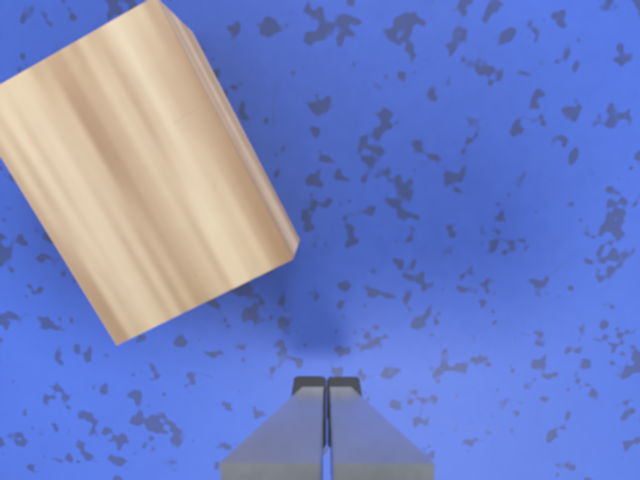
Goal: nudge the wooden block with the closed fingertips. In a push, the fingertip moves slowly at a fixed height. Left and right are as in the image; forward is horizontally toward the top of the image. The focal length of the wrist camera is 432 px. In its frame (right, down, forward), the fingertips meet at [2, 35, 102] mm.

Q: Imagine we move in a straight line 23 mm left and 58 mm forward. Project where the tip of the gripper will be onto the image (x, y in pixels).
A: [221, 140]

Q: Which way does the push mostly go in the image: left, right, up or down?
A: up

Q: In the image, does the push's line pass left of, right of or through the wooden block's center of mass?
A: Right of it

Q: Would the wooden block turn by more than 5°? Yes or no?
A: Yes
